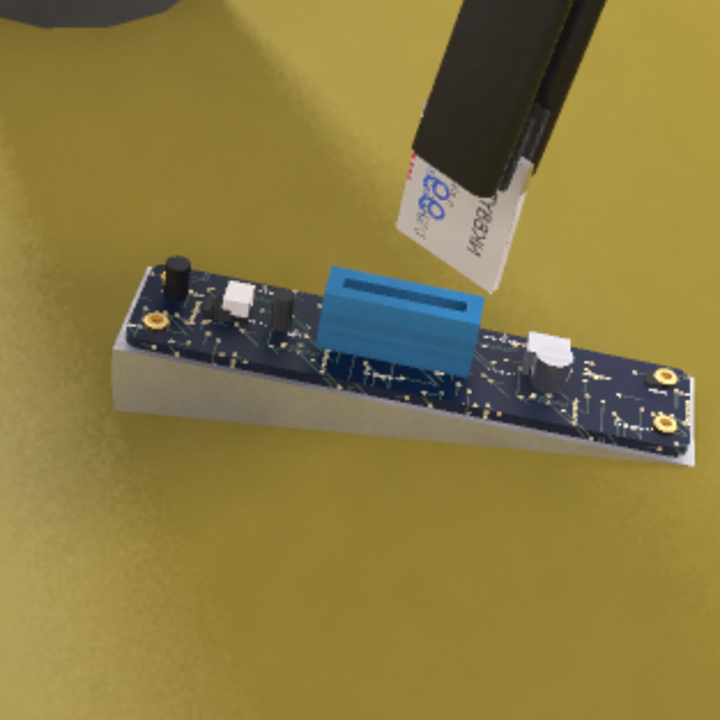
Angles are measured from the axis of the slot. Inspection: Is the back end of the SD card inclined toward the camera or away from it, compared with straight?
The back end is inclined 8.5° toward the camera.

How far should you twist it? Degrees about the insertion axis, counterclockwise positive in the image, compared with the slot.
+30.7

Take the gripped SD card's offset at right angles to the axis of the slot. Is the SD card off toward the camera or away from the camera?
toward the camera

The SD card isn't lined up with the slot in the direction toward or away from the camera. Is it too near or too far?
Too near

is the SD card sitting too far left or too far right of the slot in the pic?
too far right
